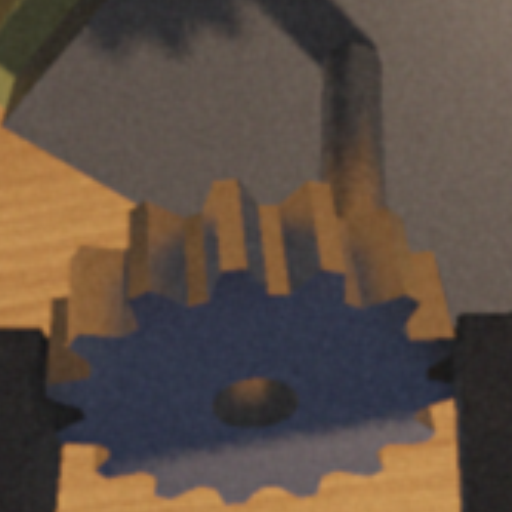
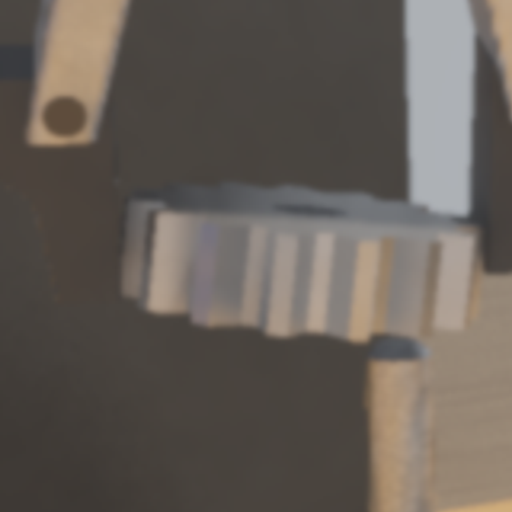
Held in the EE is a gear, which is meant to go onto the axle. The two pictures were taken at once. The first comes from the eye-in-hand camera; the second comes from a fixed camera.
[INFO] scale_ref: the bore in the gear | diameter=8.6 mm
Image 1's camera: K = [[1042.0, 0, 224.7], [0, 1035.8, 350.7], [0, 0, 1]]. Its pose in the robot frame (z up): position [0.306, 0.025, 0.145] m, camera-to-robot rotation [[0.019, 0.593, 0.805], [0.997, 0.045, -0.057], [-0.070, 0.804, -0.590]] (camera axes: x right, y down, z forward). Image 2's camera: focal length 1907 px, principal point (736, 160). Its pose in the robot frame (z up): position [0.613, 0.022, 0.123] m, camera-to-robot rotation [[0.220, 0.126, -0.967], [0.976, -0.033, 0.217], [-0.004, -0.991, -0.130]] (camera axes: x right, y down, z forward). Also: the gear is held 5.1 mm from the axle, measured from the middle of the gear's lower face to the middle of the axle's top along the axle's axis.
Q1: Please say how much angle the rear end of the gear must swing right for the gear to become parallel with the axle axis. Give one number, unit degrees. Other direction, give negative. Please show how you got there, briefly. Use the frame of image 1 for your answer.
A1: Leading end at (247, 320)
10 mm back along its center line: (255, 399)
If it were straight, that would be at (241, 400)
The difference has a component of 13.7 px right
At about 10.17 px/mm, that's 13.7 / 10.17 = 1.3 mm
Its rear end leans asin(1.3 / 10) = 7° that way, so its leading end points left
So: -7

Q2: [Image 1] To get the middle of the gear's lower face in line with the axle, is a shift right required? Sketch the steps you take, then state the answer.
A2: Leading end at (247, 320), axle at (352, 290)
Gap along the axis ≈ 5.1 mm
Pushed straight on, it lands at (250, 283)
Its miss has a component of 103.0 px left
Scale that way ≈ 9.39 px/mm
Offset = 103.0 / 9.39 = 11.0 mm
So: Yes

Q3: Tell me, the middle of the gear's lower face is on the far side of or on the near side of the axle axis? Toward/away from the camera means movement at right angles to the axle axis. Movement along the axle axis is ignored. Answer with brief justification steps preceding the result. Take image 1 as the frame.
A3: Image 1: leading end at (247, 320), axle at (352, 290)
Image 2: leading end at (300, 301), axle at (398, 341)
Let g be the gap along the axis, d the offset away from image 1's camera, and s the offset to the right in image 1
s ≈ -11.0 mm
In image 1 it looks 3.0 mm out along the axis: 0.77 g + 0.64 d + 0.04 s = 3.0
In image 2 it looks 5.0 mm out along the axis: 0.98 g - 0.22 d + 0.01 s = 5.0
Solving: g = 5.1 mm, d = -0.7 mm
So: Near side
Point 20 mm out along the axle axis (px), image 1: (353, 451)
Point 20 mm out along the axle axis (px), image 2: (393, 170)
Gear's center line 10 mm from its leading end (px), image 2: (309, 215)
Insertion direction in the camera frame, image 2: [0.00, 0.99, 0.13]
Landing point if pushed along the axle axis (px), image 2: (301, 345)

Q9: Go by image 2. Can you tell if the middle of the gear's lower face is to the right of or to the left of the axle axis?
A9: Left

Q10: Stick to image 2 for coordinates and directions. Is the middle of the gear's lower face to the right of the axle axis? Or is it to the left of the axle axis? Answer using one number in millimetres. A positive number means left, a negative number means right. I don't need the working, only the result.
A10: 11.0
